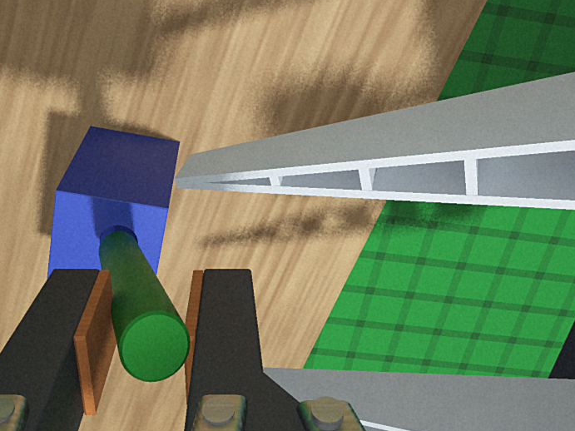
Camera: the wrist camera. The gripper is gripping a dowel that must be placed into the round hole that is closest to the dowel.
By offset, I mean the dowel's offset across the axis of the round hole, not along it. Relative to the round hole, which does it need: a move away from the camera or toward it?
away
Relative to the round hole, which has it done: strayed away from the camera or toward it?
toward
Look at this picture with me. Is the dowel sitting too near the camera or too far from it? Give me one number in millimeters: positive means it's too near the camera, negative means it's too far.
+3 mm
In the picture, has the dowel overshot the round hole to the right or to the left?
It has overshot to the right.
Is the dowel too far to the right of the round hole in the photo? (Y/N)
Y
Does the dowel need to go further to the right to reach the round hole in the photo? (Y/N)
N
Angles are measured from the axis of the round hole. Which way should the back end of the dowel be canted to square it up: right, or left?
It should be canted left.
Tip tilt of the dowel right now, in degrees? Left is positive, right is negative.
+6°
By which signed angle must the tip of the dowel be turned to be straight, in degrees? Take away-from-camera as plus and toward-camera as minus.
-26°
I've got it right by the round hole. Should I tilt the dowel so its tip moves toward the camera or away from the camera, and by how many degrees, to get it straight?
Tip toward the camera, 26°
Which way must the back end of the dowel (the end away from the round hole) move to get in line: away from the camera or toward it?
Away from the camera
